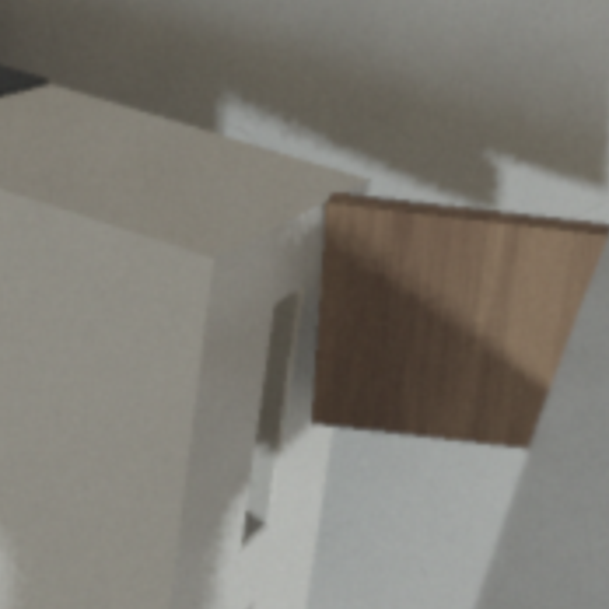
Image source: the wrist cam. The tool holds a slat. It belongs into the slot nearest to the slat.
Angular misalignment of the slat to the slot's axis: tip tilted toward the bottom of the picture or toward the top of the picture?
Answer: down
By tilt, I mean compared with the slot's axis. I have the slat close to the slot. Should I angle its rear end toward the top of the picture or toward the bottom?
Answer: Bottom
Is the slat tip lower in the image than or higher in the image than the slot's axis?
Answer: higher
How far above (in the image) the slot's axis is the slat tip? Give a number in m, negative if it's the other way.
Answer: 0.0134
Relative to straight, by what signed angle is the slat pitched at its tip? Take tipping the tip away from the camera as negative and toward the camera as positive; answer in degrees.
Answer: +15°
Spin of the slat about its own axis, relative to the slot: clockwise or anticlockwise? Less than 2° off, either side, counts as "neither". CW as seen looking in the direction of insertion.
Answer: anticlockwise
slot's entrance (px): (272, 419)
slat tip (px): (321, 309)
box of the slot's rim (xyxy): [242, 289, 302, 546]
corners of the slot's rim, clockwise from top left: (275, 305), (302, 289), (269, 524), (242, 546)
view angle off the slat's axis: 82°
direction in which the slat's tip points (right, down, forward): [-0.99, -0.12, 0.00]
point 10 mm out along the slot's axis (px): (349, 446)
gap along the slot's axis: 0.0012 m
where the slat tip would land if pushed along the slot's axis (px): (311, 306)
